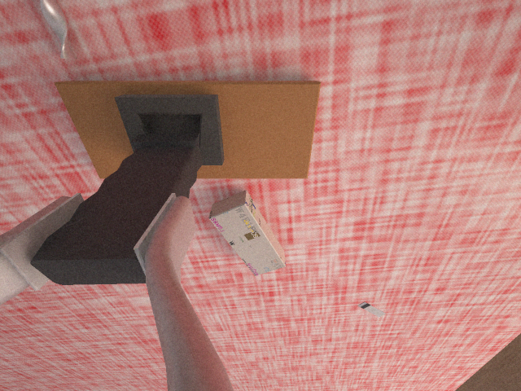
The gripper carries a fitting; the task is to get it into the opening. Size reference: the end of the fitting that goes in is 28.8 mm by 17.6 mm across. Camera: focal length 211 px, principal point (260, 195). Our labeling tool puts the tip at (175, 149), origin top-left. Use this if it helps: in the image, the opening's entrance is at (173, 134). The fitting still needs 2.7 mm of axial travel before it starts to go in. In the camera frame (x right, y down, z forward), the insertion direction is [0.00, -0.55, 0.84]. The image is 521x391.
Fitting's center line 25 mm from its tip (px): (156, 177)
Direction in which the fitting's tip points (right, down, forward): [-0.01, -0.64, 0.77]
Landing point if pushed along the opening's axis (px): (176, 147)
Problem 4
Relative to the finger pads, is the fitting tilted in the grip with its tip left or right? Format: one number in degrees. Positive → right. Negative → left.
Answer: 0
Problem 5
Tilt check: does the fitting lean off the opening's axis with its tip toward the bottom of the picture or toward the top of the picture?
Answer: Up
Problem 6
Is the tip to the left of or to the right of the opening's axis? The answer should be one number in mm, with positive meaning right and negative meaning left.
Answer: 0.4
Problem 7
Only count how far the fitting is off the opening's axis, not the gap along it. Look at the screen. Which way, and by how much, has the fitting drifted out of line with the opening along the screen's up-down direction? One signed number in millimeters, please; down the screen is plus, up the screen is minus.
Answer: +6.7 mm
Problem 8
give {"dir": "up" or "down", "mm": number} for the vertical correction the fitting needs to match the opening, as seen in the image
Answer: {"dir": "up", "mm": 6.7}
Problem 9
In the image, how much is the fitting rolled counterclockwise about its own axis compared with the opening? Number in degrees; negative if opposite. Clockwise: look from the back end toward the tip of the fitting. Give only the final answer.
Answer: 1
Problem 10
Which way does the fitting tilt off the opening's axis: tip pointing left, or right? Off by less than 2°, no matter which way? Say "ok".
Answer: ok
